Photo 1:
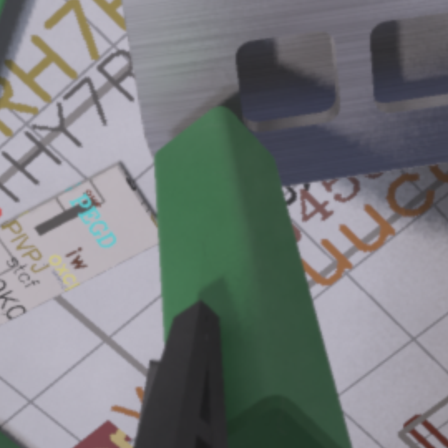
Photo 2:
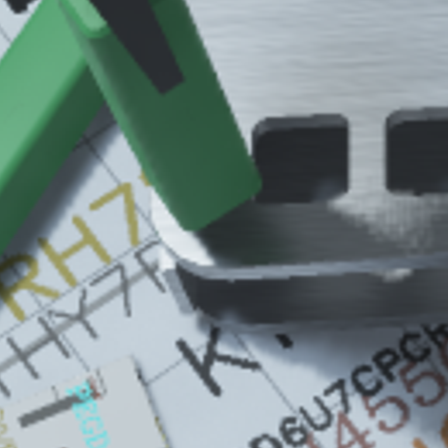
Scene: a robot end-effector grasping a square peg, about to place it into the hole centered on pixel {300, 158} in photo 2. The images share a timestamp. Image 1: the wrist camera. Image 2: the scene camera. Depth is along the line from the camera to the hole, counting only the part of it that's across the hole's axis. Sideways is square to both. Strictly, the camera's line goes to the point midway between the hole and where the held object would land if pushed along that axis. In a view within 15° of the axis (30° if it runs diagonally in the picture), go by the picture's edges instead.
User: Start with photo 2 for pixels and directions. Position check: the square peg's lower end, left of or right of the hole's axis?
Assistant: Left
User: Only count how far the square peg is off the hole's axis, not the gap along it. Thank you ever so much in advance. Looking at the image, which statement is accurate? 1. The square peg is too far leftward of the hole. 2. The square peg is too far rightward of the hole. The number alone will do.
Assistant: 1
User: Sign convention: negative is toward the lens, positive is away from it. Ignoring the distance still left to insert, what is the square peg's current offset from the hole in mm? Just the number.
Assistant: -3.1
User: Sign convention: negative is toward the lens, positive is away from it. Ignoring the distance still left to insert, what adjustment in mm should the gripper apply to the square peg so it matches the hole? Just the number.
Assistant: 3.1
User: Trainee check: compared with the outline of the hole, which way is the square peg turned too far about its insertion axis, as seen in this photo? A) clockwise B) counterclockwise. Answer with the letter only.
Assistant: B
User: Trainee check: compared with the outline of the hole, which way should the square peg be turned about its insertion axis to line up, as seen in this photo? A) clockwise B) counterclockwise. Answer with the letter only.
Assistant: A
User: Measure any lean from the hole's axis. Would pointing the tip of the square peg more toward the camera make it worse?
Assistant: No
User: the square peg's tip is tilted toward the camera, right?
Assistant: no
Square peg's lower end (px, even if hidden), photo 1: [214, 158]
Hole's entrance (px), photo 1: [288, 82]
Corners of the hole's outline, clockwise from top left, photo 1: [233, 43], [333, 28], [341, 120], [244, 134]
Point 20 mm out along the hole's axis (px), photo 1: [302, 120]
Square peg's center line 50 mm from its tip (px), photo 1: [237, 301]
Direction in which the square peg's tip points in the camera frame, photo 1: [-0.07, -0.42, 0.90]
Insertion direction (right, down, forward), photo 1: [-0.07, -0.39, 0.92]
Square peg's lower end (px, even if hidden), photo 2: [204, 180]
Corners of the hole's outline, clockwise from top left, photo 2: [251, 118], [350, 112], [349, 200], [249, 206]
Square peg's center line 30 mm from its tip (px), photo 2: [174, 116]
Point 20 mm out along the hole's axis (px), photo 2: [284, 114]
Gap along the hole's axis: 11.4 mm
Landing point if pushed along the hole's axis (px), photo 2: [214, 204]
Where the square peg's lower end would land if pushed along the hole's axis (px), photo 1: [210, 135]
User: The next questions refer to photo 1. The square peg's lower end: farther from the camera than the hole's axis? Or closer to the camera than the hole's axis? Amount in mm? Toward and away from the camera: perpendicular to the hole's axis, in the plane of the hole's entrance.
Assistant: Farther, 7.7 mm
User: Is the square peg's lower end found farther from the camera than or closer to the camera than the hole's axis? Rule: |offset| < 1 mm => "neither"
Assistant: Farther
